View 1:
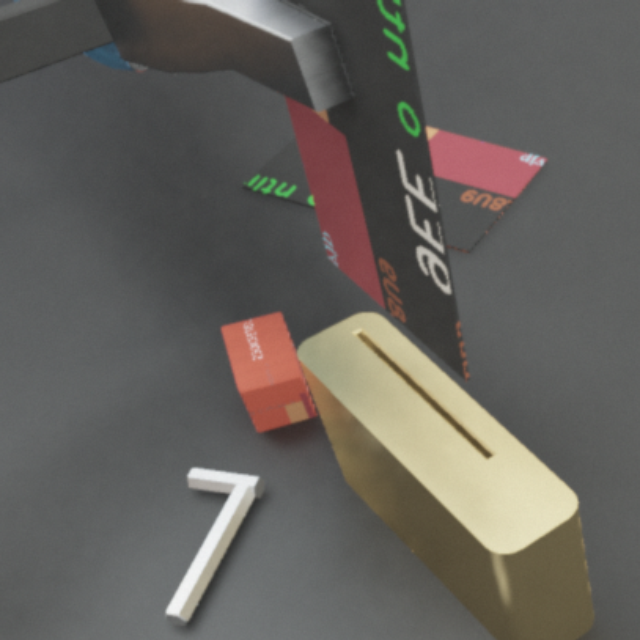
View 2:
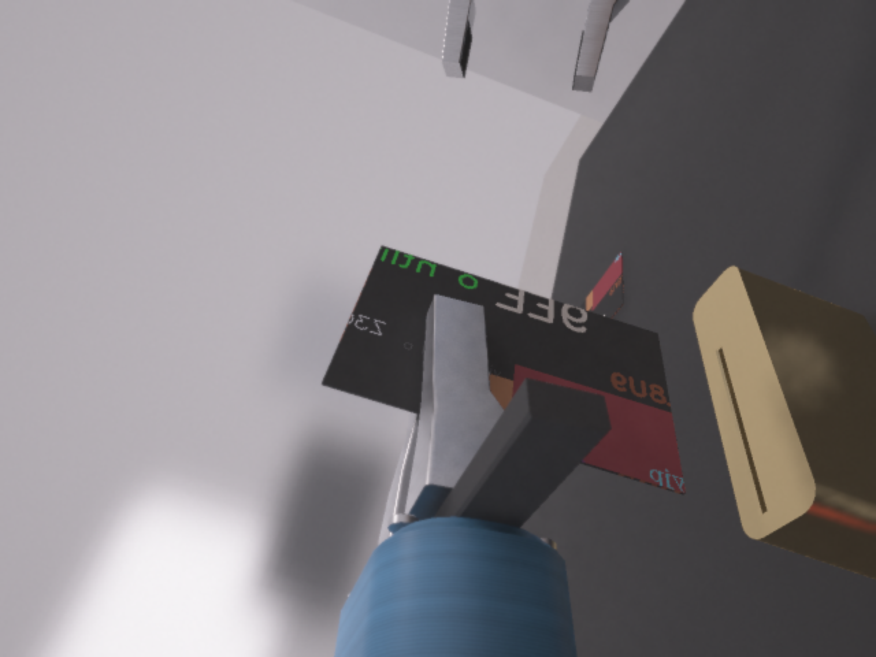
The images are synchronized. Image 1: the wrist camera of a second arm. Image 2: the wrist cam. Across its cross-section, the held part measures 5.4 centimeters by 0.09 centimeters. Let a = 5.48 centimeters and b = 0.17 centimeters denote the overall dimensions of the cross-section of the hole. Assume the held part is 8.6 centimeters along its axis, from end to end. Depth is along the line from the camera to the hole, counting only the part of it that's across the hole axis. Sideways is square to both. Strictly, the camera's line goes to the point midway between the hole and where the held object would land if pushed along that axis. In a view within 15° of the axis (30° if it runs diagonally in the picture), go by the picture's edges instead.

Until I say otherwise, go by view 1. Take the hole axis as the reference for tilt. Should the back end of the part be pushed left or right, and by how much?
Left, 2°

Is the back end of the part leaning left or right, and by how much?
Right, 2°

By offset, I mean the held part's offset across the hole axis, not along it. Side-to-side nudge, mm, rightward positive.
0.9 mm

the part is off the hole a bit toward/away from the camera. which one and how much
away, 2.7 mm

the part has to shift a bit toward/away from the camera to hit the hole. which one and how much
toward, 2.7 mm
